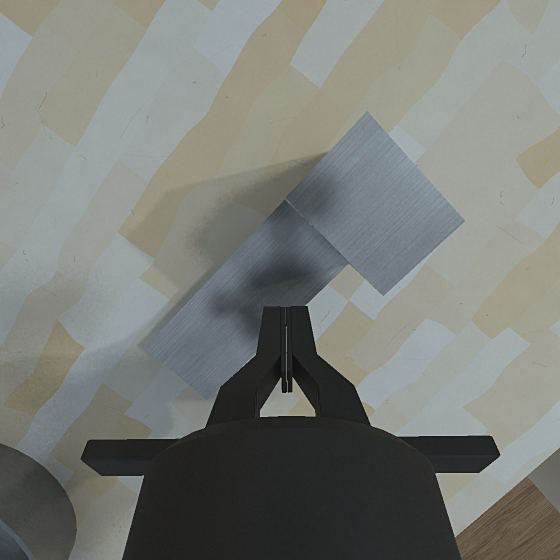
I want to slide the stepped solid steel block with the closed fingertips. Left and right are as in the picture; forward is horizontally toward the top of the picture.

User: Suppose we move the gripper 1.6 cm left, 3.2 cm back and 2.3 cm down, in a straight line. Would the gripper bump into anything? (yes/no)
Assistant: no

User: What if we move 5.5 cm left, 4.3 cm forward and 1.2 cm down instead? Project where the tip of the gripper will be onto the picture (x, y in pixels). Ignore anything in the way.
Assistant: (159, 216)

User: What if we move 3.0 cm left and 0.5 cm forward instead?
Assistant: (216, 307)

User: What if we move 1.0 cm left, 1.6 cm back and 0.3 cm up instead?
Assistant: (263, 355)
